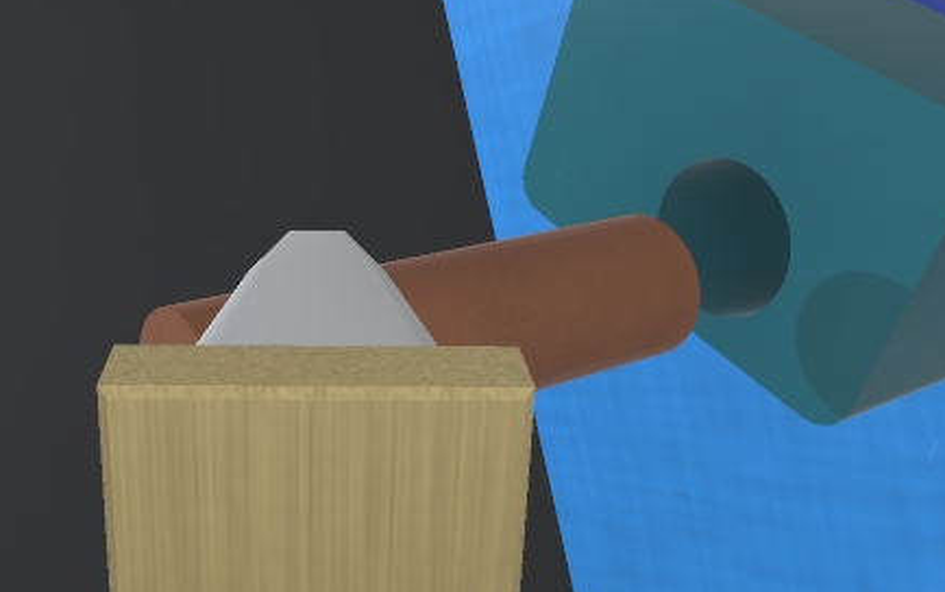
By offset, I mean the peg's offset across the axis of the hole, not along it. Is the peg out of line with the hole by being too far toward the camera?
No
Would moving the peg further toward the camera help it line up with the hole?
Yes
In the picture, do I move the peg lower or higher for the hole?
Move it higher in the picture.
